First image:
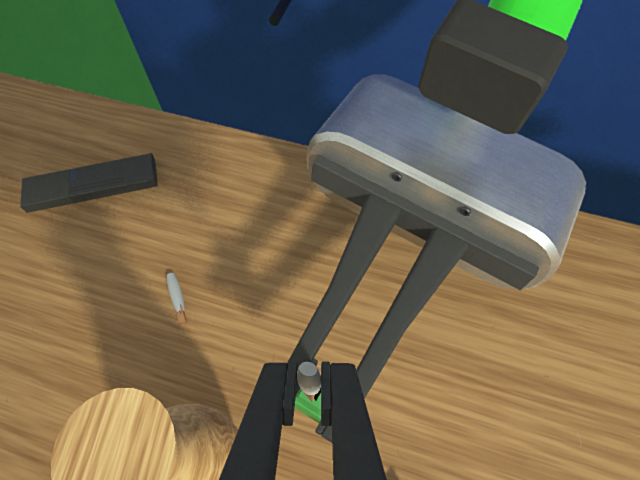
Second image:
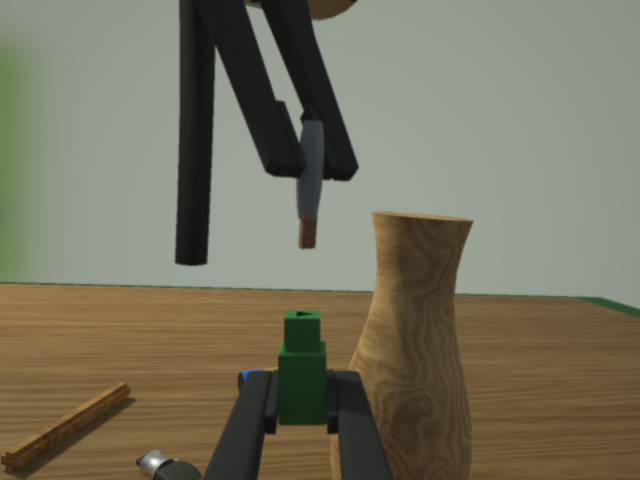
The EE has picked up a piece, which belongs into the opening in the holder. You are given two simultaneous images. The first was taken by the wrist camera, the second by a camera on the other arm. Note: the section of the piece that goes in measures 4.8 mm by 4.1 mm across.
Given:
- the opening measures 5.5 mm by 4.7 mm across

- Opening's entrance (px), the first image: (315, 392)
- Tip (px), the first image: (310, 393)
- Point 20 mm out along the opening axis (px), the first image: (318, 382)
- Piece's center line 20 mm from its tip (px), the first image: (309, 379)
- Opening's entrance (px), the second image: (302, 313)
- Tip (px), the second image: (304, 248)
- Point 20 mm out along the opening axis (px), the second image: (302, 235)
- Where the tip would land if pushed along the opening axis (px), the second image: (305, 310)
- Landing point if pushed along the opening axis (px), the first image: (309, 400)

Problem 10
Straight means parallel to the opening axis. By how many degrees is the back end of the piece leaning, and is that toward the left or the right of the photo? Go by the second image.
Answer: 4°, toward the right.

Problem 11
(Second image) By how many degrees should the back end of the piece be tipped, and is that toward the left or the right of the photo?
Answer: 4°, toward the left.

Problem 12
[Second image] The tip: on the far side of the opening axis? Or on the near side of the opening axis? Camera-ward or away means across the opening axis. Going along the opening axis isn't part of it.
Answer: Far side

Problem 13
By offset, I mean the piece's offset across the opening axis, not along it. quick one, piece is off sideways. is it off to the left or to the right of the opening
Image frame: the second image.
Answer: to the right

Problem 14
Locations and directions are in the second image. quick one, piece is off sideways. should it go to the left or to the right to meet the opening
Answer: to the left

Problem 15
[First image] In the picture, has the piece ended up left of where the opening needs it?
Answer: Yes
